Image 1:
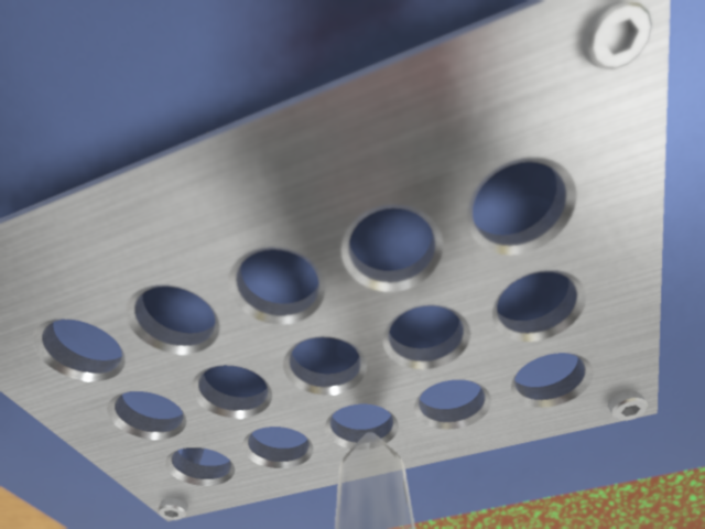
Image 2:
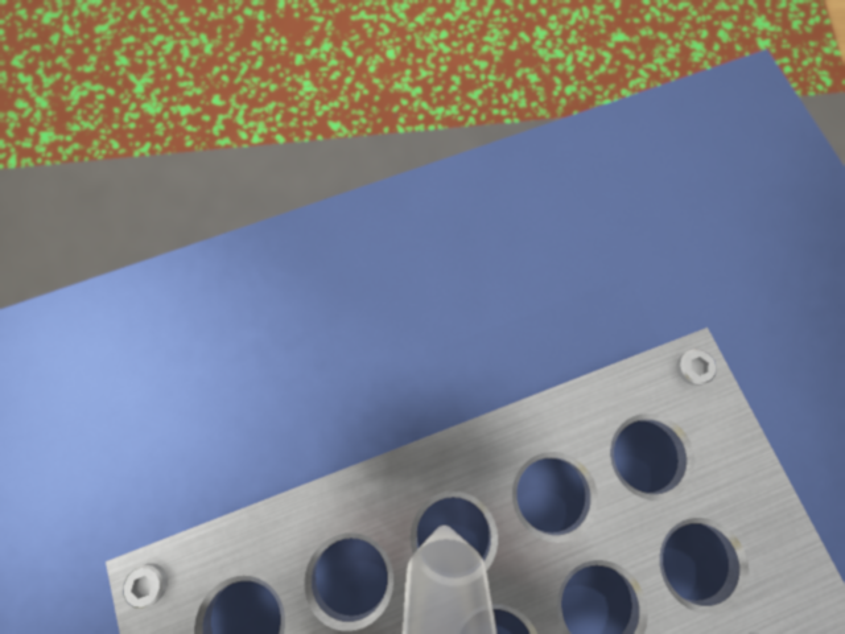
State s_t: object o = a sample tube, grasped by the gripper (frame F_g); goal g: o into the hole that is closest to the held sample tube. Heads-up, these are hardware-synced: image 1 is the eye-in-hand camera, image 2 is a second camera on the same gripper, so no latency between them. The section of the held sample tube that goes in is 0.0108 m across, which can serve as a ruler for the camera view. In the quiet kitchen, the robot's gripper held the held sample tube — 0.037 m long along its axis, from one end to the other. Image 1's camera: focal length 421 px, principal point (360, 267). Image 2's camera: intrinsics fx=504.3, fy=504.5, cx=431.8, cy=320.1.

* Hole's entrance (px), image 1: (361, 428)
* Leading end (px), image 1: (370, 439)
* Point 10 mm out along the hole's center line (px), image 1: (362, 480)
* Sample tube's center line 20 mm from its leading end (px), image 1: (374, 521)
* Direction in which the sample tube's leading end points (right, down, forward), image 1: [-0.01, -0.17, 0.99]
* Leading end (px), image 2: (444, 533)
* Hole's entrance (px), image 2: (453, 537)
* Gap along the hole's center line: 1.8 mm
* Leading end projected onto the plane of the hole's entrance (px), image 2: (444, 532)
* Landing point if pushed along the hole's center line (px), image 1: (369, 430)
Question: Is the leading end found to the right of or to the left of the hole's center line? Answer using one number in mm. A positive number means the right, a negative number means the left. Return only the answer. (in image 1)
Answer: 1.5
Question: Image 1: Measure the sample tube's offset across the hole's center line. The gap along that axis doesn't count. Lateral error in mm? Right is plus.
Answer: 1.5 mm
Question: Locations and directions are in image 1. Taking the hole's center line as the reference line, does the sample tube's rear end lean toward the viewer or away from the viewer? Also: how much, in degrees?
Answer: Toward, 24°
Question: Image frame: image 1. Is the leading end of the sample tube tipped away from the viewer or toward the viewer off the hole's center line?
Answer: Away
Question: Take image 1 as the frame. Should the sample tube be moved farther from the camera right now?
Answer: No
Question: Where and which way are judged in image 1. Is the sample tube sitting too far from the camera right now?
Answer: Yes
